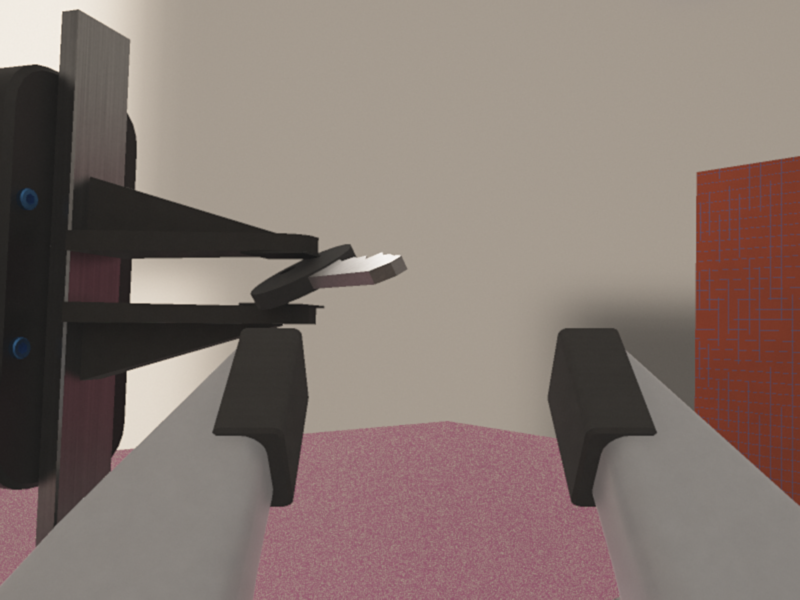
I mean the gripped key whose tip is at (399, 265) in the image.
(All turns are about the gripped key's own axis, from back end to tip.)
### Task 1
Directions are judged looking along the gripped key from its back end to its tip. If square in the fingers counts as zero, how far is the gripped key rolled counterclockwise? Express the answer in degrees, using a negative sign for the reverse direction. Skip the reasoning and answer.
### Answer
-31
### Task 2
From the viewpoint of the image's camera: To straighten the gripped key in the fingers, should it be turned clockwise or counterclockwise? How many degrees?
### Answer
Clockwise, 31 degrees
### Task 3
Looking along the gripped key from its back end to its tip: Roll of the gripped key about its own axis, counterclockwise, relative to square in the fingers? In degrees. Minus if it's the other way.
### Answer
-31
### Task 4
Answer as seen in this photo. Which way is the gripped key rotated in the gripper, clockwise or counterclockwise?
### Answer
Counterclockwise
